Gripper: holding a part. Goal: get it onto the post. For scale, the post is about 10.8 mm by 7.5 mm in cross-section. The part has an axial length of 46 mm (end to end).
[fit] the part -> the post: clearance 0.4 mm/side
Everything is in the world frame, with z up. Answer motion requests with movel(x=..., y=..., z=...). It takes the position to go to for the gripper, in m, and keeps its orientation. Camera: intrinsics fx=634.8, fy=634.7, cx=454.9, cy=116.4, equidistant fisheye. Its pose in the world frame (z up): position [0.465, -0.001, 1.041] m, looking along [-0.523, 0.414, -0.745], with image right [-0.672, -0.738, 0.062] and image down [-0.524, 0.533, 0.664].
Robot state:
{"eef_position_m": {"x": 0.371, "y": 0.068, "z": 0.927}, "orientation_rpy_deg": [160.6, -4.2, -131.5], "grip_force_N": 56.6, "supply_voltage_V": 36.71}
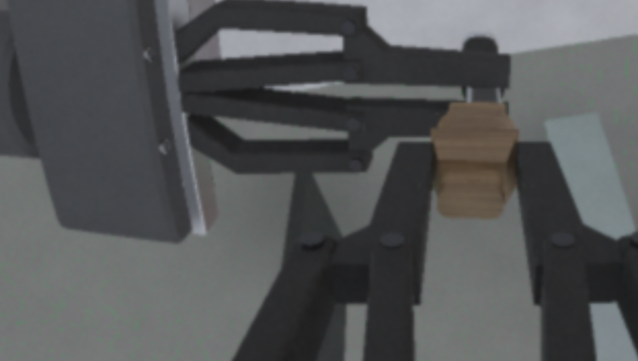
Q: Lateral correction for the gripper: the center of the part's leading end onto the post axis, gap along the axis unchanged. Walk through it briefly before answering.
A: Now at {"x": 0.371, "y": 0.068, "z": 0.927}
Move by {"x": -0.001, "y": -0.002, "z": 0.000}
x: 0.371 - 0.001 = 0.370
y: 0.068 - 0.002 = 0.066
z: 0.927 + 0.000 = 0.927
So: movel(x=0.370, y=0.066, z=0.927)

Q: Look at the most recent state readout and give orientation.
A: [160.6, -4.2, -131.5]
